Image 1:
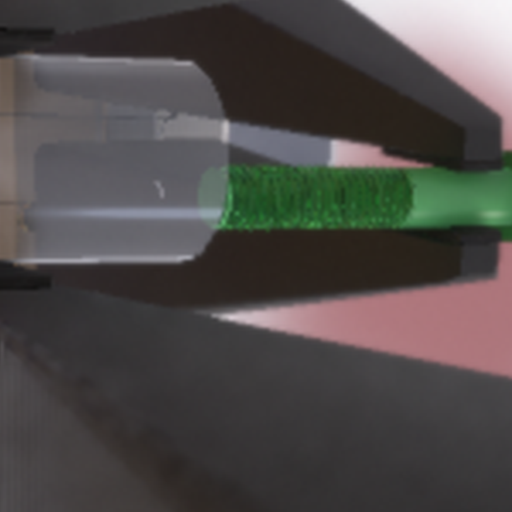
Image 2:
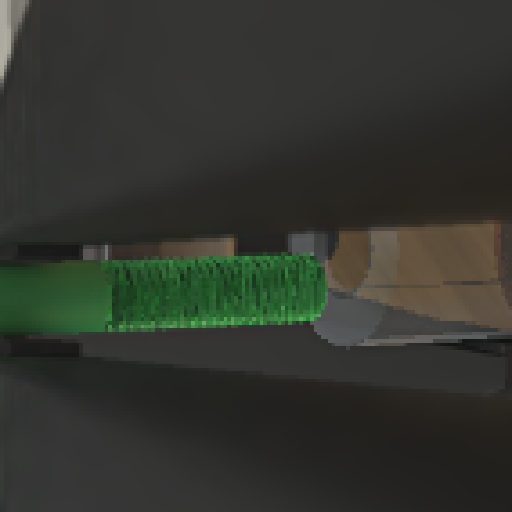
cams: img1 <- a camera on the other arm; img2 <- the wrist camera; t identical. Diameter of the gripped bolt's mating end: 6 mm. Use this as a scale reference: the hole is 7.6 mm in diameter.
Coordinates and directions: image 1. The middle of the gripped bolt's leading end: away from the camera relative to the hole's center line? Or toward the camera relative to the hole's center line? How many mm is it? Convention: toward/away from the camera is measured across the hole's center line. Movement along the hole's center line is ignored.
away, 1 mm
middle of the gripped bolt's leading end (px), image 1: x=212, y=197
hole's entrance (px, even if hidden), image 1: x=180, y=160
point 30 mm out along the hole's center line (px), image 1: x=448, y=163
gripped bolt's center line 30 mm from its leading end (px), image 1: x=470, y=196
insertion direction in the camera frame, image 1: [-0.95, -0.01, -0.30]
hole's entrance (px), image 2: x=341, y=247
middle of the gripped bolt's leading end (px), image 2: x=310, y=287
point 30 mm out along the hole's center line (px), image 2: x=30, y=256
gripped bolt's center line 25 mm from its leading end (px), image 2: x=47, y=298
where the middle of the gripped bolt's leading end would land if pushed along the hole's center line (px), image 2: x=348, y=285
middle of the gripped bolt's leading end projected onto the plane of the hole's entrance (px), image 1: x=173, y=197
